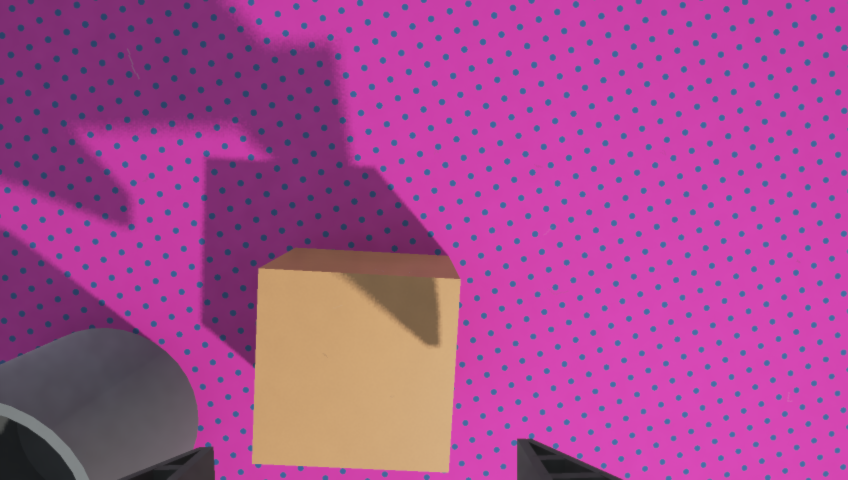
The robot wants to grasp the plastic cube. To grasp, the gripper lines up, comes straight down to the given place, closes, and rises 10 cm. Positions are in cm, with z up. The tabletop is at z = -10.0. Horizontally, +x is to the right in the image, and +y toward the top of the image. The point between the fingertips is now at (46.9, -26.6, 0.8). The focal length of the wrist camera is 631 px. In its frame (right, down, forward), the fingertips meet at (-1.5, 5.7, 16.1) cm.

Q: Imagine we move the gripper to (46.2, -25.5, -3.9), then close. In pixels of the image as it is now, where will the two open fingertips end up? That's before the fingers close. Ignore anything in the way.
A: (237, 370) and (472, 365)

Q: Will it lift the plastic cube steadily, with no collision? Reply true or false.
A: true
